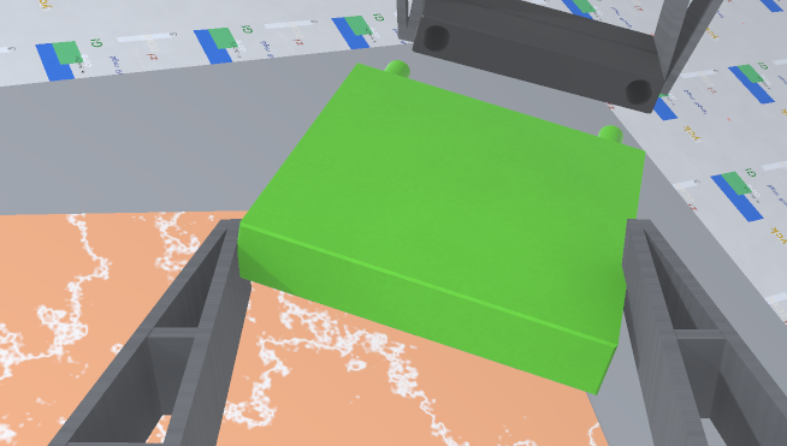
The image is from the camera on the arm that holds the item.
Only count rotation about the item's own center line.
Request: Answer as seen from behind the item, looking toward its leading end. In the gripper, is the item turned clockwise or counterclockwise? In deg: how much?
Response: clockwise, 13°

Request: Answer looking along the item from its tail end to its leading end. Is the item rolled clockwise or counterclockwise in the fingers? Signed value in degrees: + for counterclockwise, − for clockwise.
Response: -13
